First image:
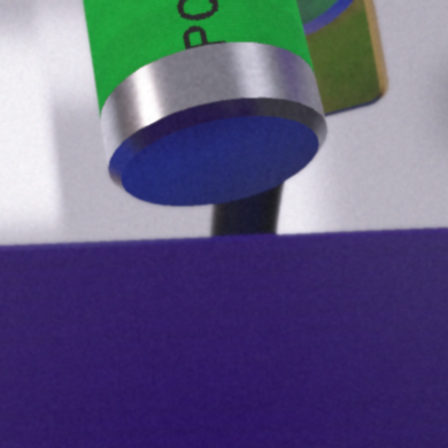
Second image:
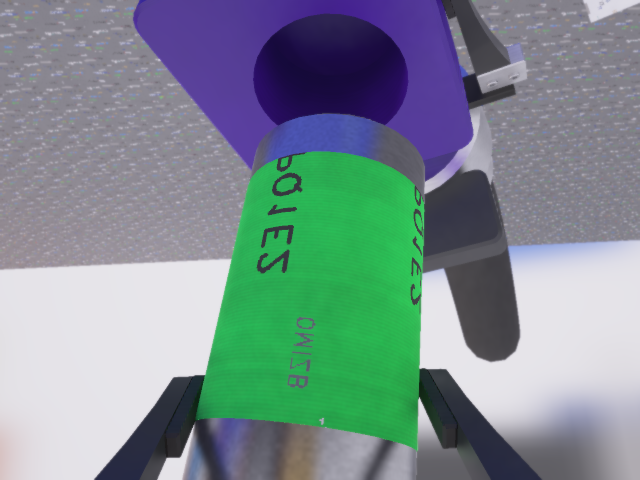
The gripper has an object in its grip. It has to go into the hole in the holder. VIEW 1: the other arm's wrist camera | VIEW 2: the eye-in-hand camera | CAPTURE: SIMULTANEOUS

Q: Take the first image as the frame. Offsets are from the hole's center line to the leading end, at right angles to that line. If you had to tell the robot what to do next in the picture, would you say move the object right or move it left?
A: I'd say move it left.
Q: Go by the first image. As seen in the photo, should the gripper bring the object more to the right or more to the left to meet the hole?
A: It should bring it more to the left.
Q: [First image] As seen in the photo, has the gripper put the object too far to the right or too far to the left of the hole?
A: It has put it too far to the right.
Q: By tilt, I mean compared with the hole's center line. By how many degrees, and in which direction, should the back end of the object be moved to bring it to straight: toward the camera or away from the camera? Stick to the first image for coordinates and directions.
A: 5°, away from the camera
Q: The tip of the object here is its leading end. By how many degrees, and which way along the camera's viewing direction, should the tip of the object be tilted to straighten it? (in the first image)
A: 5° toward the camera
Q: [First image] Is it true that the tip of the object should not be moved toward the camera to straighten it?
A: No
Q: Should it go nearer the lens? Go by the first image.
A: No
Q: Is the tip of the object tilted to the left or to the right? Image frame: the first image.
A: The tip is tilted to the right.
